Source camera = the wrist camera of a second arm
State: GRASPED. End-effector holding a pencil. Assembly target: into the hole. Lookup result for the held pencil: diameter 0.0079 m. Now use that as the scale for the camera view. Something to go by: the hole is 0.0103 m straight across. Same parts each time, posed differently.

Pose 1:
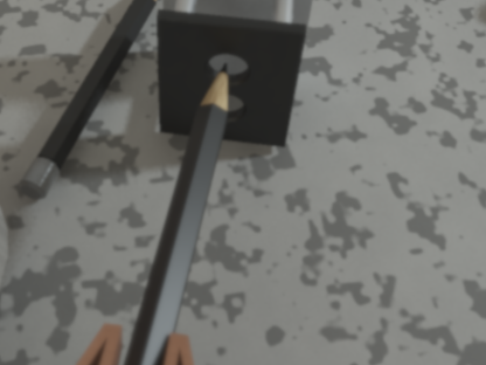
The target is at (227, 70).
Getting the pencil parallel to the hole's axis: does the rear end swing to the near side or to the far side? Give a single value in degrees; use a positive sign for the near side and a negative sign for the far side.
-2
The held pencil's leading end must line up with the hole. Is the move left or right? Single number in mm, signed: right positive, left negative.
1
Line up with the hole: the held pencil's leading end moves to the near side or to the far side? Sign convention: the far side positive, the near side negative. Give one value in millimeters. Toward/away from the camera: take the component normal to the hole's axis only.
3
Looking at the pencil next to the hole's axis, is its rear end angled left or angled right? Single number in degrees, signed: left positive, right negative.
5
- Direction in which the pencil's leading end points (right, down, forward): [0.23, -0.68, 0.70]
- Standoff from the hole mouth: 0 mm

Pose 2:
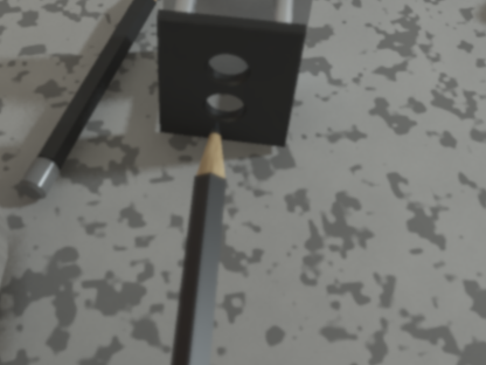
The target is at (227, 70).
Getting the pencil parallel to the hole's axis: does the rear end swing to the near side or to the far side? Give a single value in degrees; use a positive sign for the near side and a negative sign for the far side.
-1
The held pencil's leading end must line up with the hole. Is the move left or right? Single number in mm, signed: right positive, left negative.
1
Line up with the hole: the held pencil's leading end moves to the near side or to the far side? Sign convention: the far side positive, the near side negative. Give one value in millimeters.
1
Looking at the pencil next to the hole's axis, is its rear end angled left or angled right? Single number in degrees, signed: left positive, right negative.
-1
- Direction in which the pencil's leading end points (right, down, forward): [0.12, -0.70, 0.70]
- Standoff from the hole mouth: 18 mm

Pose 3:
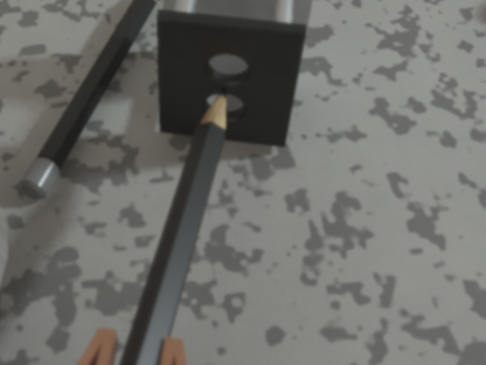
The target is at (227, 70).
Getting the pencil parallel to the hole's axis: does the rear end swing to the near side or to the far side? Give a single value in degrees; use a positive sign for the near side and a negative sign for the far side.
-7
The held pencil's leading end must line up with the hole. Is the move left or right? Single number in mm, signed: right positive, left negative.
0
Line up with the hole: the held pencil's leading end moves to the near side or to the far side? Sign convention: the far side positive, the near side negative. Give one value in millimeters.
-6
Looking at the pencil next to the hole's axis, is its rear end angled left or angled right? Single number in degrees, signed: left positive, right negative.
6
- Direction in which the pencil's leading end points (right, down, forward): [0.24, -0.60, 0.76]
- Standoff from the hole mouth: 0 mm
